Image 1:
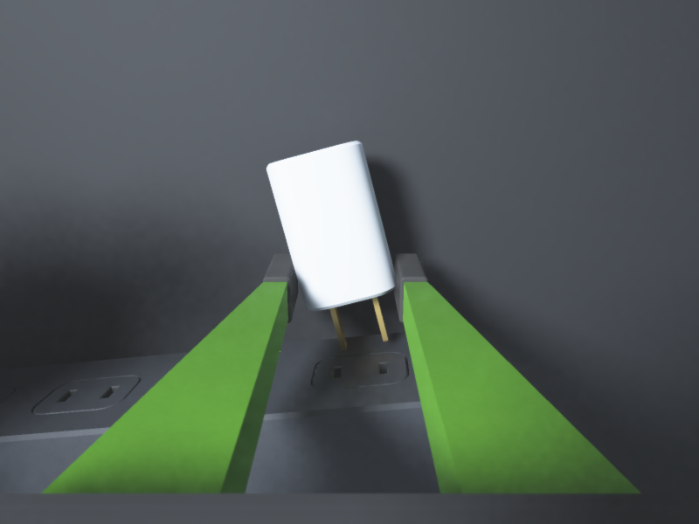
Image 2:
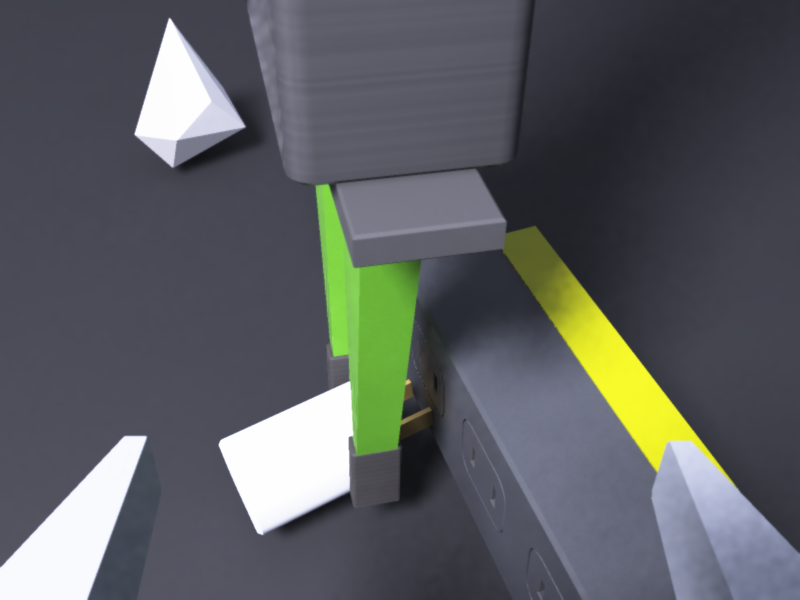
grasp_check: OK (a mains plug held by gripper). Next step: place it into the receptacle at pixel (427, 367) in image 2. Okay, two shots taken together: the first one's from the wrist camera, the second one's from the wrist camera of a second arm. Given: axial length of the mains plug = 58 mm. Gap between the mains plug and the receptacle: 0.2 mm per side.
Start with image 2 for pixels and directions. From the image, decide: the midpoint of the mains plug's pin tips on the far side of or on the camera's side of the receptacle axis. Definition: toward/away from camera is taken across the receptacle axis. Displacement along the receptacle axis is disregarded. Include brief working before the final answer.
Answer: Image 2: tip at x=422, y=401, receptacle at x=427, y=367
Image 1: tip at x=365, y=343, receptacle at x=360, y=369
Let g be the gap along the axis, d the offset away from image 2's camera, and s the offset downward in image 2
s ≈ 8.9 mm
In image 2 it looks 4.1 mm out along the axis: 0.97 g + 0.23 d = 4.1
In image 1 it looks 2.4 mm across the axis (right is positive): 0.7 d - 0.72 s = 2.4
Solving: g = 1.2 mm, d = 12.6 mm
Answer: Far side
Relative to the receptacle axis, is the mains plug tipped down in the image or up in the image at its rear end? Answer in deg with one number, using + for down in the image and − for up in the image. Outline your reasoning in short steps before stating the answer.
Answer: Tip at x=422, y=401
50 mm back along its center line: x=265, y=475
If it were straight, that would be at x=256, y=449
The difference has a component of 26.9 px down in the image
At about 3.59 px/mm, that's 26.9 / 3.59 = 7.5 mm
Its rear end leans asin(7.5 / 50) = 9° that way, so its tip points up in the image
Answer: 9
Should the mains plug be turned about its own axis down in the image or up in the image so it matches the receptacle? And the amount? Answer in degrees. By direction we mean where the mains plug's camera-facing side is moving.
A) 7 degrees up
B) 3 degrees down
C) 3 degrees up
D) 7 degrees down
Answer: B
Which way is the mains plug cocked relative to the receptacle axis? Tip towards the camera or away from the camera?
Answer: Away
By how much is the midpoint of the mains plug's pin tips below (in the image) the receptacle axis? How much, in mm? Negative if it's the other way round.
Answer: 8.9
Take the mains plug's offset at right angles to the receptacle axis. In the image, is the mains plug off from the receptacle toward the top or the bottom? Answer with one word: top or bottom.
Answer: bottom
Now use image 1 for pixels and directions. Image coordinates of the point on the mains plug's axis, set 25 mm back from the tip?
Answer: x=343, y=264
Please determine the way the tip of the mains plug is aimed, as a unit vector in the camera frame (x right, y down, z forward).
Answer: [0.25, 0.95, 0.16]
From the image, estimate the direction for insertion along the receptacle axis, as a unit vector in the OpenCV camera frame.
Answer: [0.12, 0.96, 0.24]
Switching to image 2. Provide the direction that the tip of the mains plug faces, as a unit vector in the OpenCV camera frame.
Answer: [0.88, -0.38, 0.28]
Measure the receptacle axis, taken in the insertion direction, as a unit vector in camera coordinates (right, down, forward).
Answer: [0.94, -0.25, 0.22]
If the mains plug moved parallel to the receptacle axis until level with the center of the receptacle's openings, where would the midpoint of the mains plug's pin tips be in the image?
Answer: x=426, y=399
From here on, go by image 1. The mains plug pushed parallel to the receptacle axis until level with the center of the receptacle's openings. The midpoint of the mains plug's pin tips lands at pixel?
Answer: x=365, y=347
